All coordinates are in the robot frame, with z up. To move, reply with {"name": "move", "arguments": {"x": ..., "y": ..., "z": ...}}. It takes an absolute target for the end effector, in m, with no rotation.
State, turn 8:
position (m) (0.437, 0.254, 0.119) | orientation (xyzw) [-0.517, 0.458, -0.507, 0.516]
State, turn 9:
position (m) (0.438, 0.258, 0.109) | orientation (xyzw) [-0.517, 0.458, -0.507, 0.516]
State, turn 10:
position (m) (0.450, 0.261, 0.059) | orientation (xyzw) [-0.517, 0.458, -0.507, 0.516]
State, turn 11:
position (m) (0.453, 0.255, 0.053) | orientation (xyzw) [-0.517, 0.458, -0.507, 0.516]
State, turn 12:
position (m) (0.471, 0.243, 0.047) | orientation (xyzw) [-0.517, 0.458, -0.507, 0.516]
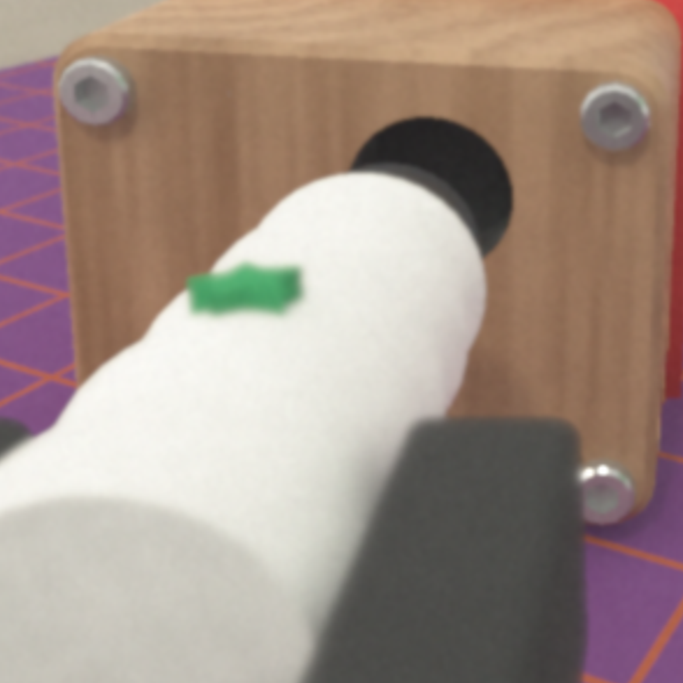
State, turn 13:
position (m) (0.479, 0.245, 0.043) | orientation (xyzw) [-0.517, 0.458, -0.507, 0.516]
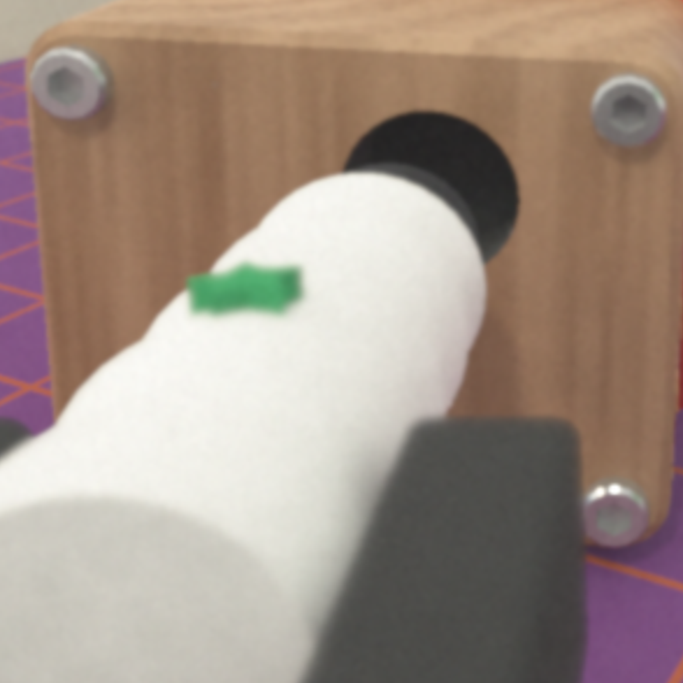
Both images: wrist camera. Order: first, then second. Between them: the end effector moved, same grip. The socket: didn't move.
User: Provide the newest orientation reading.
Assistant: [-0.517, 0.458, -0.507, 0.516]
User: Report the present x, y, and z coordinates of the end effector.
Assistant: (0.479, 0.245, 0.043)
